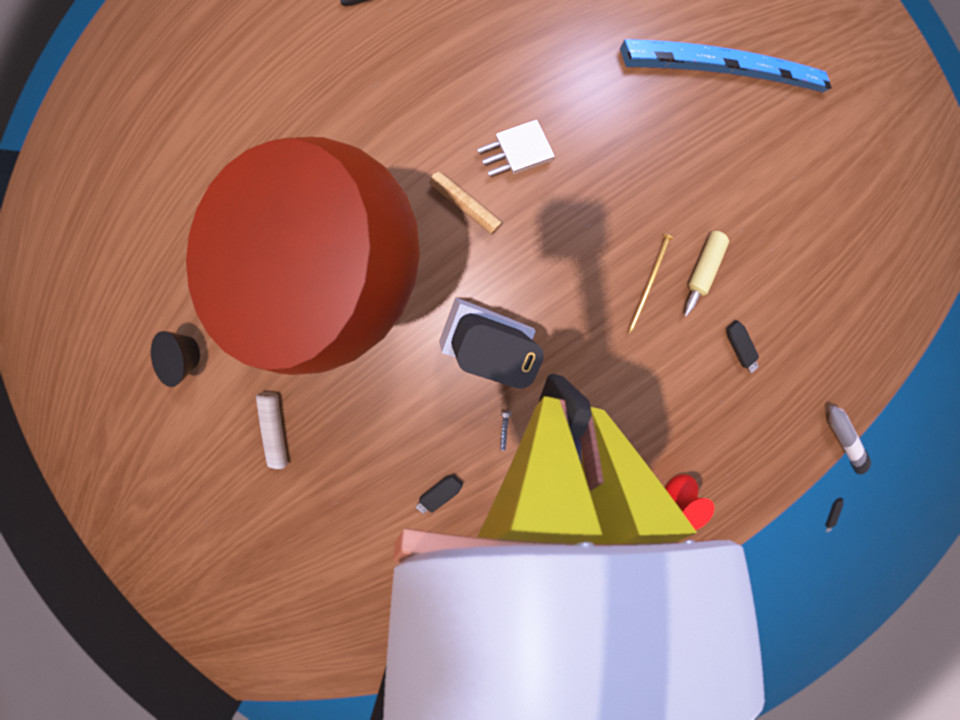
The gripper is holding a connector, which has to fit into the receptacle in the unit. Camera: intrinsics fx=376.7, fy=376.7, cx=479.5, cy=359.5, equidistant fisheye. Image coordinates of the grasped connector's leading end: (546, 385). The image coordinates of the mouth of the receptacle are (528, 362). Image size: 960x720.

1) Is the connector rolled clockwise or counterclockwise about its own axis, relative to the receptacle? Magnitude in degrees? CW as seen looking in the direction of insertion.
Counterclockwise, 3.9 degrees
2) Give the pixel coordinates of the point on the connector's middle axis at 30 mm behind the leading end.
(571, 412)
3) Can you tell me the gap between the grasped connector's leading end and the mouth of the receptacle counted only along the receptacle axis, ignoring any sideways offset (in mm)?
29 mm
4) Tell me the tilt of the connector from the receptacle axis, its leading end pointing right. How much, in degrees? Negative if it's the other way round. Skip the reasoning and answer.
2.9
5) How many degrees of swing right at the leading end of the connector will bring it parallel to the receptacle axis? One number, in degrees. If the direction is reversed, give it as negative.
-2.9
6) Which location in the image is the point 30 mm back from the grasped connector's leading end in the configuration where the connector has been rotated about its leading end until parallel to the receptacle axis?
(574, 416)
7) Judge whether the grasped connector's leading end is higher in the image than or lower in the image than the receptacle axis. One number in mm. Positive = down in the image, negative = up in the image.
1
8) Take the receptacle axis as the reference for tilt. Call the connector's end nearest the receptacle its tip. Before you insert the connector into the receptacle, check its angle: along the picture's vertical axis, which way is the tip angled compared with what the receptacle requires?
Down
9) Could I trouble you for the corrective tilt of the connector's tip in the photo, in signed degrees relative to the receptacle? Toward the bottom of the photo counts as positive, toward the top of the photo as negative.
-2.9°
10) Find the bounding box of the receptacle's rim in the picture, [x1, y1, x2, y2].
[523, 354, 533, 370]
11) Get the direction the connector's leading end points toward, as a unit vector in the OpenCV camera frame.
[-0.12, -0.26, 0.96]
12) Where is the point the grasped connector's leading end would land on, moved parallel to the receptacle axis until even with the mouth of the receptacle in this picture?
(527, 363)
